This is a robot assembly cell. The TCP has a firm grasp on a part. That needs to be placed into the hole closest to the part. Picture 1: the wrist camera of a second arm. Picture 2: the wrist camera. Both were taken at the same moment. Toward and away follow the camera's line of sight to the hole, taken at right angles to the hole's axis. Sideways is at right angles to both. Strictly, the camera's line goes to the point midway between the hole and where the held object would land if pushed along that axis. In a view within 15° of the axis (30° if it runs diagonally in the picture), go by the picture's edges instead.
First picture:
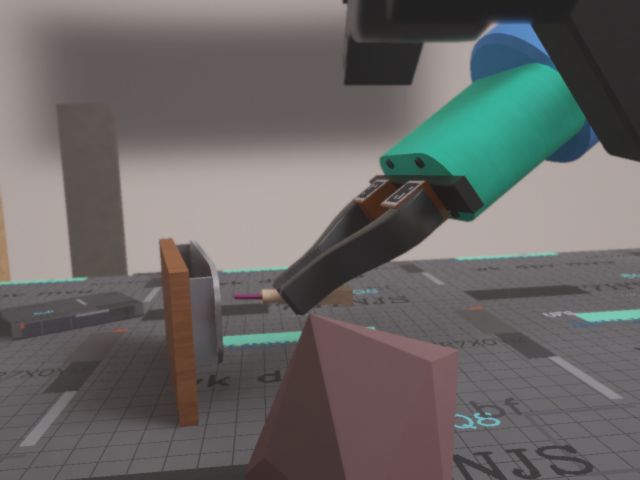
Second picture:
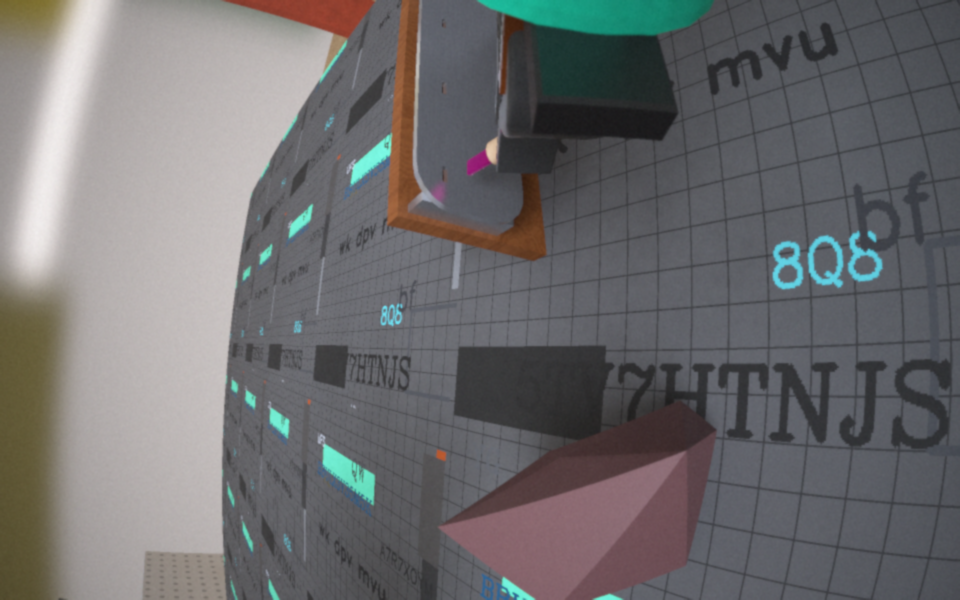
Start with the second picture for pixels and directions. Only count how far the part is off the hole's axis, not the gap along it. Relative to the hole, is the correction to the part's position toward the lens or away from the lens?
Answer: Toward the lens
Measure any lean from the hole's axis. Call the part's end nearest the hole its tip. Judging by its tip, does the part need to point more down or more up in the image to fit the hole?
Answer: down
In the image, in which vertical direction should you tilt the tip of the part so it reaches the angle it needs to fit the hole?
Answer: Down
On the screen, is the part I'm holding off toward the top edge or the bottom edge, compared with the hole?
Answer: bottom
